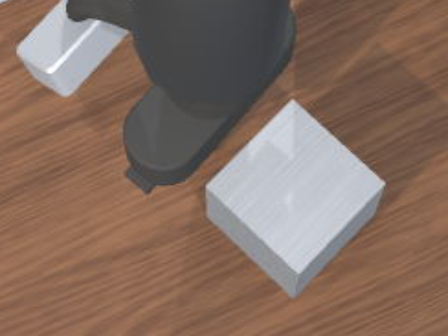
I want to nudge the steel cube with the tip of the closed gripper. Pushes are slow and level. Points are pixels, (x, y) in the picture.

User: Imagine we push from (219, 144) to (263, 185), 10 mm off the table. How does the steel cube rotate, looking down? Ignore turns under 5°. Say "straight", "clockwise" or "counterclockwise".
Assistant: straight
